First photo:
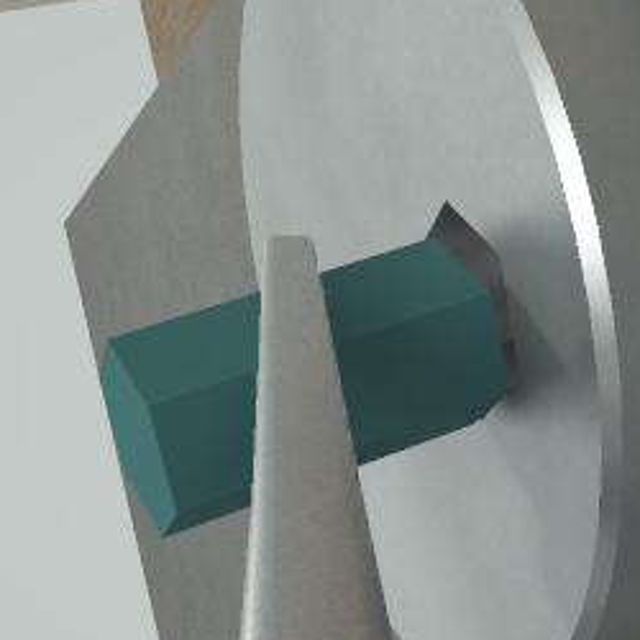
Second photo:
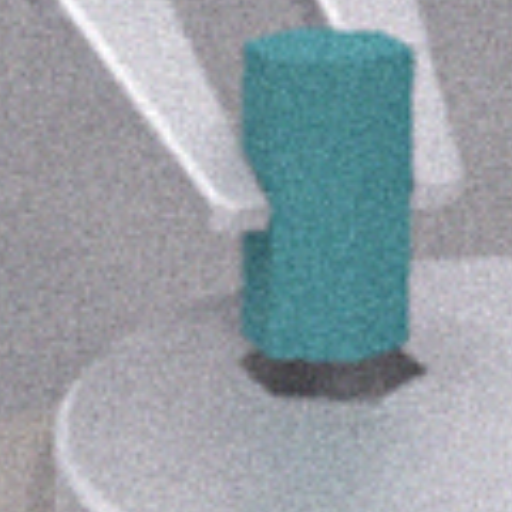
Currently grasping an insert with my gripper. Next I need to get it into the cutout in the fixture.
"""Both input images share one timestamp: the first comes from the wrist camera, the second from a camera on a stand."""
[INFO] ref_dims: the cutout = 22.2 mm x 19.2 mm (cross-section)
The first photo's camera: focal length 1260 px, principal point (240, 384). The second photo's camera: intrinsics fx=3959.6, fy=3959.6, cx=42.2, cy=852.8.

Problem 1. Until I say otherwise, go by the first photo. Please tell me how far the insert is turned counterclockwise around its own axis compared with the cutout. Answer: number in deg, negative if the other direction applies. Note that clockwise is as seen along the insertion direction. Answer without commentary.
-4
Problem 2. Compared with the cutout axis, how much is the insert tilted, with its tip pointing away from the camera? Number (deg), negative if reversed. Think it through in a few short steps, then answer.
If it were straight, the insert would be seen about 66° from end-on
It's seen about 63° from end-on
Its rear end leans 66 - 63 = 3° toward the camera, so its tip points away from the camera
Answer: 3
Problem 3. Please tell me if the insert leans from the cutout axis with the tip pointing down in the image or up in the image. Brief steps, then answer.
Tip at (454, 332)
30 mm back along its center line: (167, 430)
If it were straight, that would be at (155, 401)
The difference has a component of 29.8 px down in the image
At about 11.07 px/mm, that's 29.8 / 11.07 = 2.7 mm
Its rear end leans asin(2.7 / 30) = 5° that way, so its tip points up in the image
Answer: Up
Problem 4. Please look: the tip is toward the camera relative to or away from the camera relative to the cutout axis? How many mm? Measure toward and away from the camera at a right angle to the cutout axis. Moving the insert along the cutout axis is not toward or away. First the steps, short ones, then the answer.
The first photo: tip at (454, 332), cutout at (464, 311)
The second photo: tip at (324, 338), cutout at (331, 365)
Let g be the gap along the axis, d the offset away from the first photo's camera, and s the offset downward in the first photo
s ≈ 1.8 mm
In the first photo it looks 1.4 mm out along the axis: 0.91 g + 0.41 d = 1.4
In the second photo it looks -0.8 mm across the axis (right is positive): 0.9 d + 0.44 s = -0.8
Solving: g = 2.3 mm, d = -1.8 mm
Answer: 1.8 mm toward
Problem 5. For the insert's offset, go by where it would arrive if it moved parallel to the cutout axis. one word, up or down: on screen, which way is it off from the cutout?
down
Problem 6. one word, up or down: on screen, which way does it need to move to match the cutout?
up
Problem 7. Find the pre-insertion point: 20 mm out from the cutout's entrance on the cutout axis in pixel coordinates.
(273, 355)
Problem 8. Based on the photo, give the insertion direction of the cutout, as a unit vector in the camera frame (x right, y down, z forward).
[0.95, -0.22, 0.24]
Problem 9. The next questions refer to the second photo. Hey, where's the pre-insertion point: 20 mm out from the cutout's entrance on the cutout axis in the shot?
(336, 196)
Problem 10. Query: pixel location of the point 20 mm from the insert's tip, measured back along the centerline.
(327, 163)
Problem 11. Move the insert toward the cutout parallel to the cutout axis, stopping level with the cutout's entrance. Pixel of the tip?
(324, 357)
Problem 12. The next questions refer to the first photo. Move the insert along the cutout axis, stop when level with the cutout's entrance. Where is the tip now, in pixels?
(475, 327)
